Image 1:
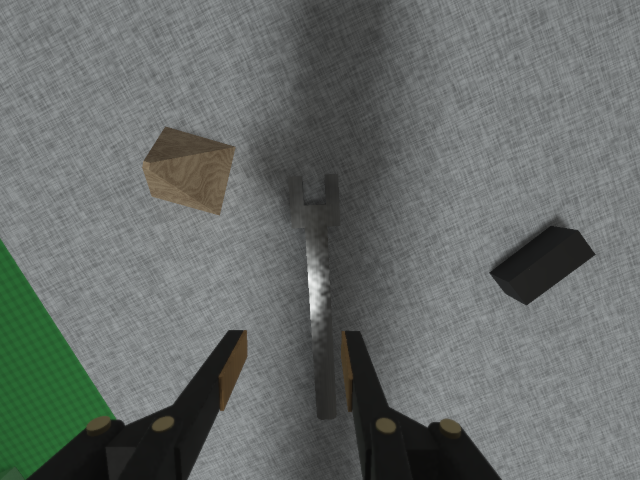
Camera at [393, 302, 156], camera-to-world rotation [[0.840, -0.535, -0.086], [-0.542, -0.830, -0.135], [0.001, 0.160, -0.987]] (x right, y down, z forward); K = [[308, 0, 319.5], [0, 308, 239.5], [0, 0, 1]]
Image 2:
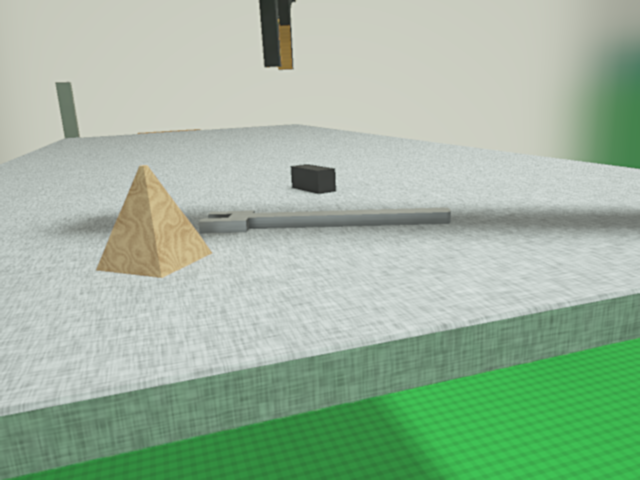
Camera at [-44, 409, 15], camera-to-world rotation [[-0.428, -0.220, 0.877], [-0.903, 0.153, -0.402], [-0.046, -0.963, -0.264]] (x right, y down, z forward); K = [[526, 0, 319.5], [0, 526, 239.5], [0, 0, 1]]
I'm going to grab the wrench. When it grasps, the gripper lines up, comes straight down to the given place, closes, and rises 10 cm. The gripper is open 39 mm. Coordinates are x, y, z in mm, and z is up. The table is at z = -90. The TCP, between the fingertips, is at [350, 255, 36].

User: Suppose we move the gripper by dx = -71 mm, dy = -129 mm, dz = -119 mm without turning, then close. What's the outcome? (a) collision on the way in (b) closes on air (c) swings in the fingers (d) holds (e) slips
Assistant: b

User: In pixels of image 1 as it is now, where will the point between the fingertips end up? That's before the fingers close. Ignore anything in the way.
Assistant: [318, 432]

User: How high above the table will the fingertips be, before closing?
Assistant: 7 mm

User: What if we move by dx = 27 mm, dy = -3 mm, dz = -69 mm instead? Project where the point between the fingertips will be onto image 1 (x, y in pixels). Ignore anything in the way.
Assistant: [340, 272]

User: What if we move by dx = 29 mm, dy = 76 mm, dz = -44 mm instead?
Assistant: [266, 157]

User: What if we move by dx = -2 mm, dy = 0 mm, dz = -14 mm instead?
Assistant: [292, 330]

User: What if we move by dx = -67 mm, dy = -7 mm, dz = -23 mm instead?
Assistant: [195, 399]
